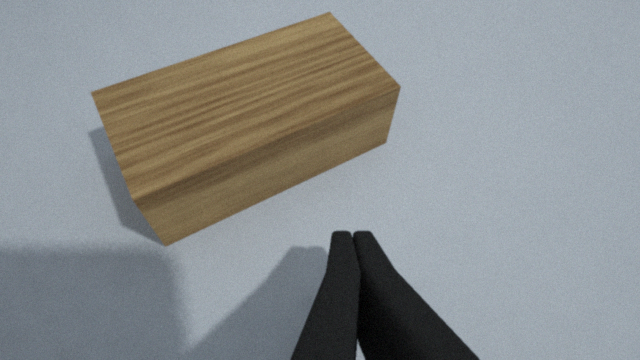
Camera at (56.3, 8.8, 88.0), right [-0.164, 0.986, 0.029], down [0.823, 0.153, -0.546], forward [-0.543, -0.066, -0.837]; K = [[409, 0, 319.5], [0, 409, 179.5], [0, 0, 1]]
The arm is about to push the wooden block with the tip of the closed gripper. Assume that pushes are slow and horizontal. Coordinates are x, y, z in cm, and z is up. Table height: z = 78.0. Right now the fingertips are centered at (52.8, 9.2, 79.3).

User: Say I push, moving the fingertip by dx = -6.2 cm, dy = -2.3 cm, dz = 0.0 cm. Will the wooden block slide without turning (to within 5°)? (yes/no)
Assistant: no

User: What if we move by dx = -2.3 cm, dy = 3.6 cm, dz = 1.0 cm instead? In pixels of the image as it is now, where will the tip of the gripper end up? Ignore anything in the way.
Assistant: (521, 183)

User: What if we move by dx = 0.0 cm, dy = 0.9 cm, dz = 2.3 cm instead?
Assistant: (411, 228)

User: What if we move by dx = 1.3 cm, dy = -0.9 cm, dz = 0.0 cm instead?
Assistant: (298, 320)

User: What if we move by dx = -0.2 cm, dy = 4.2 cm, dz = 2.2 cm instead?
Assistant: (602, 248)
